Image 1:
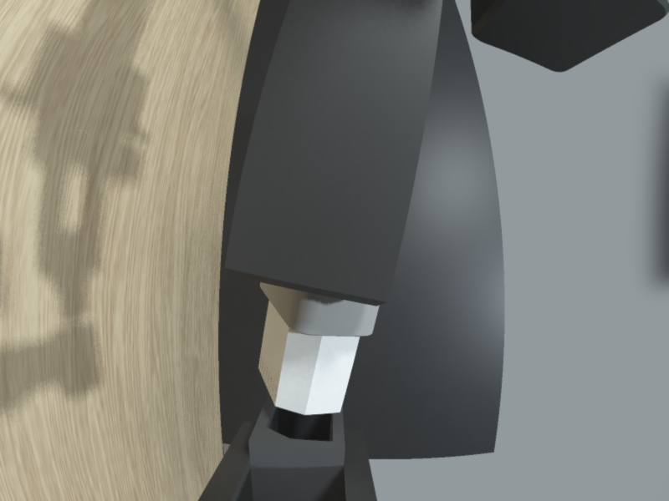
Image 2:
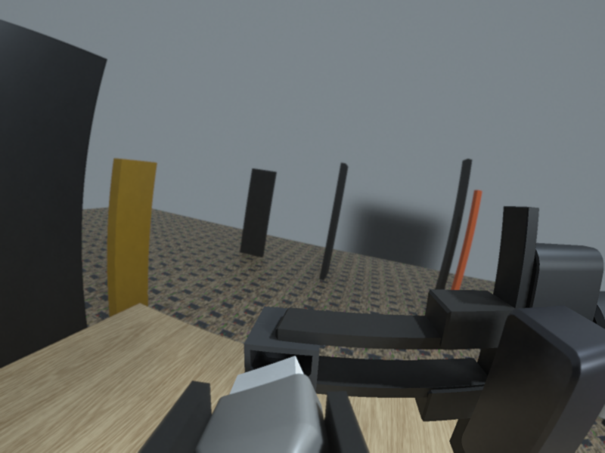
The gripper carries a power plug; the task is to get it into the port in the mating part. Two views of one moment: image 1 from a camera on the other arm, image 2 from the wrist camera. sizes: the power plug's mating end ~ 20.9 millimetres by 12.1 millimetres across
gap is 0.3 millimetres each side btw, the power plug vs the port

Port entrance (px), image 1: [302, 411]
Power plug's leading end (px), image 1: [293, 386]
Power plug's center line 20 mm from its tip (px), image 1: [311, 297]
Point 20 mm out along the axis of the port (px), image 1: [305, 321]
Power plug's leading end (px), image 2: [273, 380]
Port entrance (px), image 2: [280, 368]
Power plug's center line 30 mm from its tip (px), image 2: [265, 430]
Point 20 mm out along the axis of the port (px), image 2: [271, 402]
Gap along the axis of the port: 5.1 mm
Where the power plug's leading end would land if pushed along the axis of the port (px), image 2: [275, 372]
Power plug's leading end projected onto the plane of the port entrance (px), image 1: [293, 406]

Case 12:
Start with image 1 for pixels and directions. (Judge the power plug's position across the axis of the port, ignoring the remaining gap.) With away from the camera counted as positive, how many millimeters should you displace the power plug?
-2.0 mm

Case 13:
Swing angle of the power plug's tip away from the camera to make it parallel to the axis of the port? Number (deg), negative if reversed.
-6

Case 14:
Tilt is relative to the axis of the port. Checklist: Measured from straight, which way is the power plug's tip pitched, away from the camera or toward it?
The tip is pitched 6° away from the camera.

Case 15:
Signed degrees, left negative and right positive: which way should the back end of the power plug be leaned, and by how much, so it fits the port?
-8°

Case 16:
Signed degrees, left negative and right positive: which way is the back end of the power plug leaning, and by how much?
+8°

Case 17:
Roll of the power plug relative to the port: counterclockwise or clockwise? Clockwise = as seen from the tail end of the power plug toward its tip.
Counterclockwise

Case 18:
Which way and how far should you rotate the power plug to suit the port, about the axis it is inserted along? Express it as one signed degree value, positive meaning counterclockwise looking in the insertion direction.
-25°

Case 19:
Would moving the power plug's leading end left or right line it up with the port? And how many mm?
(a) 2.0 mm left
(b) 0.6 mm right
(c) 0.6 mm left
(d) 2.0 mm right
d

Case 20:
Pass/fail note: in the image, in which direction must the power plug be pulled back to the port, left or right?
Right

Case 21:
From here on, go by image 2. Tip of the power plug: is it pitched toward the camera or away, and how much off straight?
Away, 10°

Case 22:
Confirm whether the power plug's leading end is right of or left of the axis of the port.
Left

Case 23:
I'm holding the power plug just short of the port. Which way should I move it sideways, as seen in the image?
Right.
